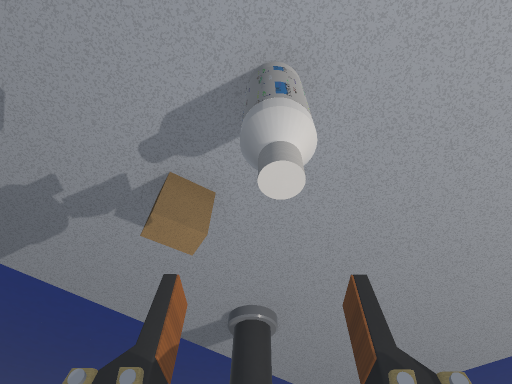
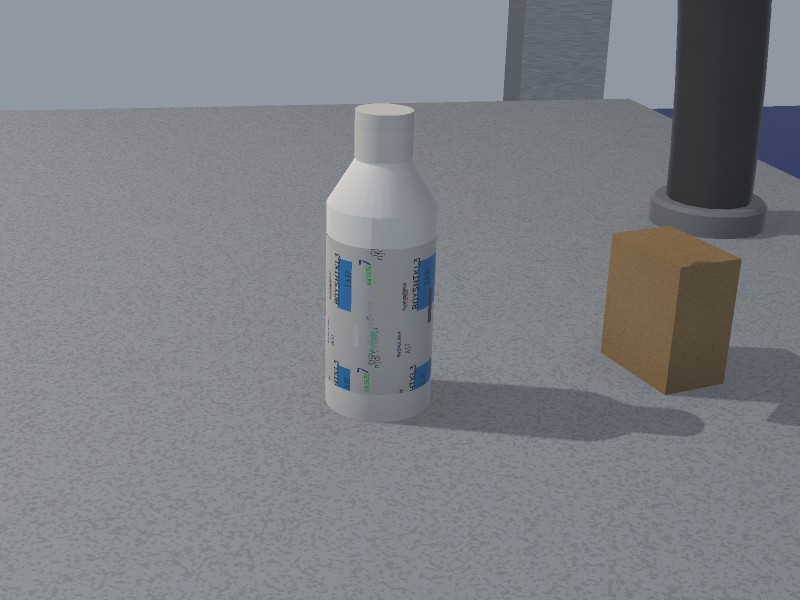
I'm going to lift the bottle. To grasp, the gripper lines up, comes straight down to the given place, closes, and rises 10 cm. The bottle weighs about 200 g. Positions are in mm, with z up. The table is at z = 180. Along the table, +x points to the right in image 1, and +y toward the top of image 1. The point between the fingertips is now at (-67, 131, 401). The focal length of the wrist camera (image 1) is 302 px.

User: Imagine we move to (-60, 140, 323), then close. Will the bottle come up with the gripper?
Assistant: Yes
